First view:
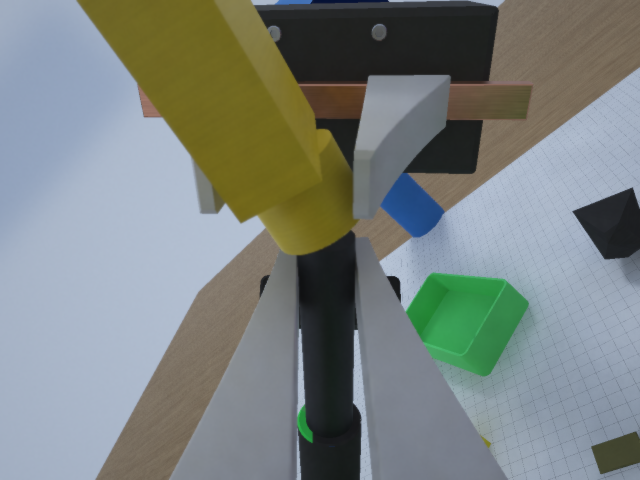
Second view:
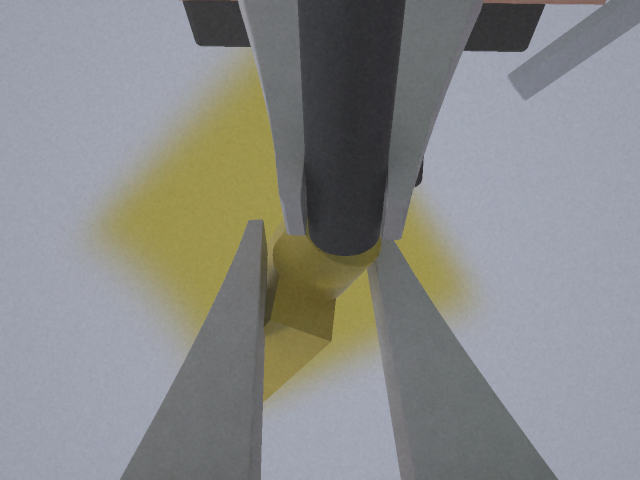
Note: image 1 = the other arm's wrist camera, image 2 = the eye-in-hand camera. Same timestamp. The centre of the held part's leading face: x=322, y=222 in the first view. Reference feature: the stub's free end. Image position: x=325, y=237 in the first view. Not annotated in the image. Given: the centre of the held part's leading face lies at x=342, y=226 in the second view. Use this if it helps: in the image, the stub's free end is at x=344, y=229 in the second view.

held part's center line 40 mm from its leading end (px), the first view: x=221, y=60
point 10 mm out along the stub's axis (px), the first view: x=325, y=201
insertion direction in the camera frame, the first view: [0.02, 0.88, 0.48]
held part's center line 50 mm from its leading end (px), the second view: x=267, y=318
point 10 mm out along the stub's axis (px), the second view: x=343, y=260
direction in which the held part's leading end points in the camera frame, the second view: [0.44, -0.56, -0.70]
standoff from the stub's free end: 9.6 mm
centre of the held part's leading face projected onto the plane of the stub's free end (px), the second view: x=343, y=196
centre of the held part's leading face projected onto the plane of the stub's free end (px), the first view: x=323, y=258
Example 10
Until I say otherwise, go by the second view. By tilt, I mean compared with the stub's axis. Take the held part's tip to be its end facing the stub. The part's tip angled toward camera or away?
toward
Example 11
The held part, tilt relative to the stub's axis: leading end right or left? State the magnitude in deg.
right, 27 deg
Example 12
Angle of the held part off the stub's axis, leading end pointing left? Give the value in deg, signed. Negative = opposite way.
-27
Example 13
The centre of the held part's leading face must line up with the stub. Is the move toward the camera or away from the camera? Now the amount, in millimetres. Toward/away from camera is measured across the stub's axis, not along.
toward, 10.6 mm
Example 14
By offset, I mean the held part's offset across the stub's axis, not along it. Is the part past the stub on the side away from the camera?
Yes
